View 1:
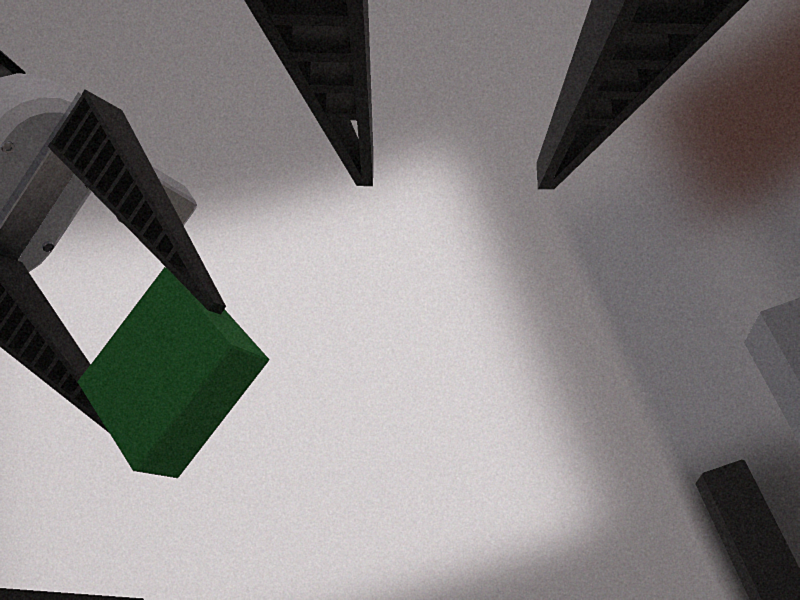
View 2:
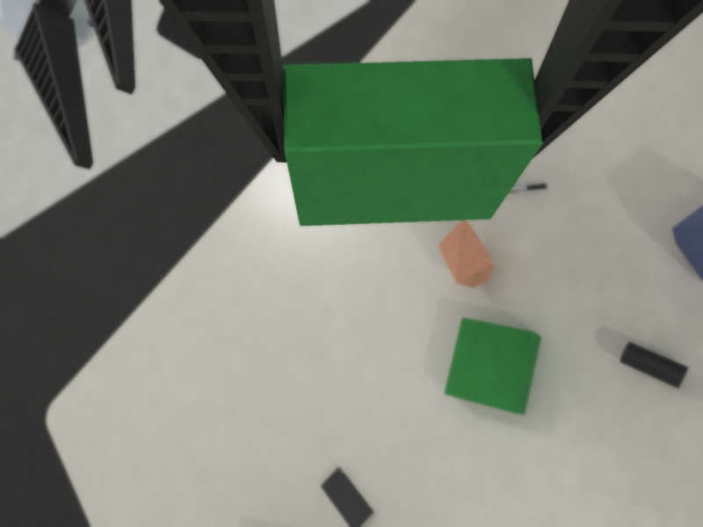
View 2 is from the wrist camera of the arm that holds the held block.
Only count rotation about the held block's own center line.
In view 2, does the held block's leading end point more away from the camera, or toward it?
away
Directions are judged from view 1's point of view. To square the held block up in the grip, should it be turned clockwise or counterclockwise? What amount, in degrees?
3° counterclockwise
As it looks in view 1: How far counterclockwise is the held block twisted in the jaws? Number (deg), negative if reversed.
-3
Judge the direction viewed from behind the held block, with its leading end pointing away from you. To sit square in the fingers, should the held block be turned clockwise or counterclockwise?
clockwise
